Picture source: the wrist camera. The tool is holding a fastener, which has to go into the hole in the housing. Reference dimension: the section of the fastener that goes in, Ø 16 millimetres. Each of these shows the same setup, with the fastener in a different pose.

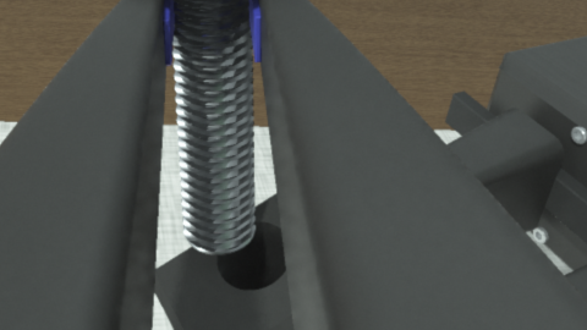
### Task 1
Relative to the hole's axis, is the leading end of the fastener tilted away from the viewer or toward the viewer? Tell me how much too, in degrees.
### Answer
toward, 8°
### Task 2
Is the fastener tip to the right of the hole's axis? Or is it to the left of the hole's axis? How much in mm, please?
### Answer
left, 4.7 mm

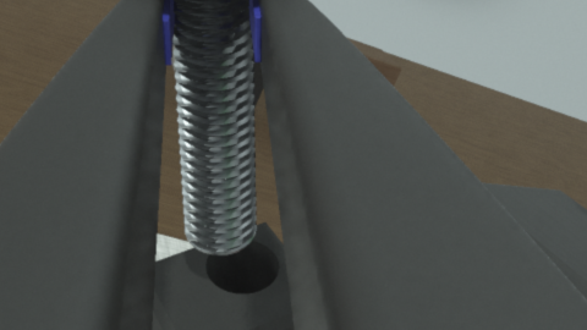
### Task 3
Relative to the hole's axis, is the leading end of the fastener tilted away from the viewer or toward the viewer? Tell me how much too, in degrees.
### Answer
0°
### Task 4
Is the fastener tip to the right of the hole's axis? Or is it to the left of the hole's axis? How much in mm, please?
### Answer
left, 4.5 mm

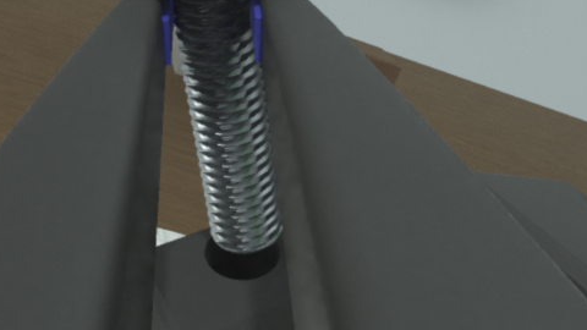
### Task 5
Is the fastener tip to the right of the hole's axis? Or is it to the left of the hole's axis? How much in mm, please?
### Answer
right, 1.1 mm

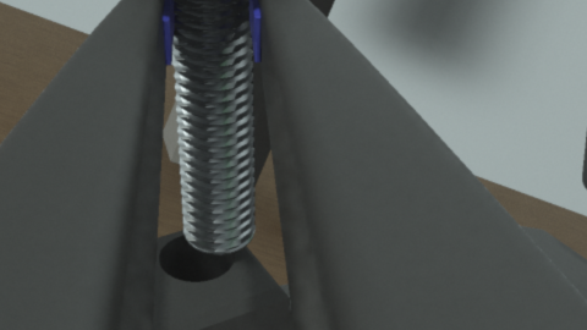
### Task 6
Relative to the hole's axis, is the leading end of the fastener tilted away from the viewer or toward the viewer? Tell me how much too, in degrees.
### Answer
away, 7°
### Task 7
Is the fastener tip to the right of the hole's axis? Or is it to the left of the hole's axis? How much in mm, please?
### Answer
right, 5.0 mm

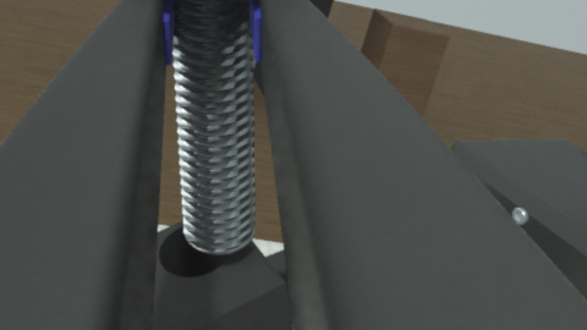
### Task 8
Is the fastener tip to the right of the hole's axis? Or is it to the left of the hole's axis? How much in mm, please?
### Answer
right, 6.0 mm

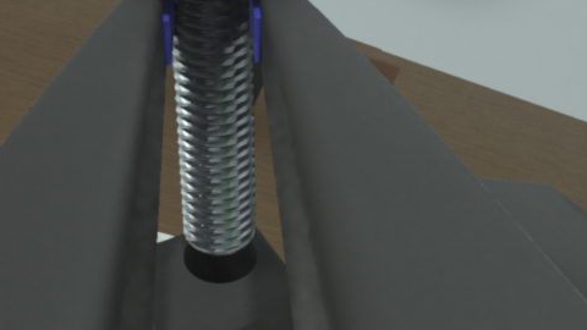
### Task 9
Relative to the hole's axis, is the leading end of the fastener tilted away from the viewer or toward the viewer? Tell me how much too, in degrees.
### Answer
0°
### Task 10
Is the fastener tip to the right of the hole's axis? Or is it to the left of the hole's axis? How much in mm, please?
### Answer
0.0 mm
